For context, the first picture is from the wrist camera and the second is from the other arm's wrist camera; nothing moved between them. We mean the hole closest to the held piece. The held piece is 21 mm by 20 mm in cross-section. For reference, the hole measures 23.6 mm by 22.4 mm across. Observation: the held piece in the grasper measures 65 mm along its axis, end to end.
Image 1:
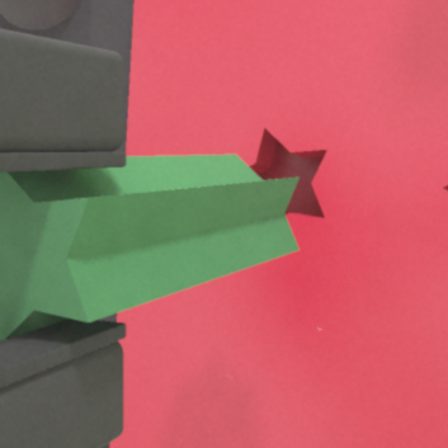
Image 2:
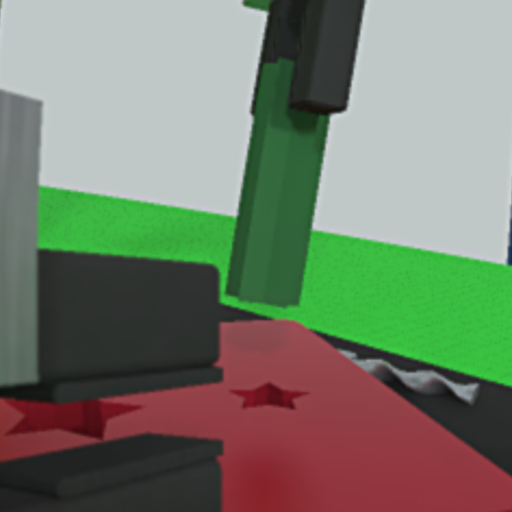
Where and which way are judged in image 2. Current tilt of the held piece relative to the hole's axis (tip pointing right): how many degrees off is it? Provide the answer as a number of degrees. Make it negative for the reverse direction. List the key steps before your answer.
Tip at (262, 301)
50 mm back along its center line: (291, 120)
If it were straight, that would be at (267, 116)
The difference has a component of 24.2 px right
At about 3.73 px/mm, that's 24.2 / 3.73 = 6.5 mm
Its back end leans asin(6.5 / 50) = 7° that way, so its tip points left
Answer: -7

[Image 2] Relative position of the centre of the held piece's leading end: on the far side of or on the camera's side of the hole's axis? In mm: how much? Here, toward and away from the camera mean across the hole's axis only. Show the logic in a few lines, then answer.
Tip at (262, 301), hole at (268, 396)
Gap along the axis ≈ 25.1 mm
Pushed straight in, it lands at (260, 388)
Its miss has a component of 7.4 px away from the camera
Scale that way ≈ 1.21 px/mm
Offset = 7.4 / 1.21 = 6.1 mm
Answer: 6.1 mm to the far side

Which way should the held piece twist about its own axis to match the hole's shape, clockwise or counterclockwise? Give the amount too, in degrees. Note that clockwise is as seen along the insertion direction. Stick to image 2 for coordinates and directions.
1° clockwise

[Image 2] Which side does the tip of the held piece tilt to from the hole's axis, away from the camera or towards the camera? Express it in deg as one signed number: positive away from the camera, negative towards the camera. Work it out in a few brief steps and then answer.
If it were straight, the held piece would be seen about 77° from end-on
It's seen about 85° from end-on
Its back end leans 85 - 77 = 8° away from the camera, so its tip points towards the camera
Answer: -8

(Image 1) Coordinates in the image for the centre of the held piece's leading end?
(253, 211)

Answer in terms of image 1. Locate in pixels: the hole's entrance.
(279, 182)

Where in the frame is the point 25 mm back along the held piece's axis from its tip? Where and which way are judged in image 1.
(190, 223)

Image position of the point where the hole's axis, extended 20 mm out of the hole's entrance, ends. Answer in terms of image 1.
(258, 177)

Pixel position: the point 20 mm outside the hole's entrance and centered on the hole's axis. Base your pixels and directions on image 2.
(270, 325)

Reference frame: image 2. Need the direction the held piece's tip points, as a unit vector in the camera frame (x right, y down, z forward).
[-0.16, 0.98, 0.09]

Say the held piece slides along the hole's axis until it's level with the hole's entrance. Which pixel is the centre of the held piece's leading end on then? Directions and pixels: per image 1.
(280, 213)
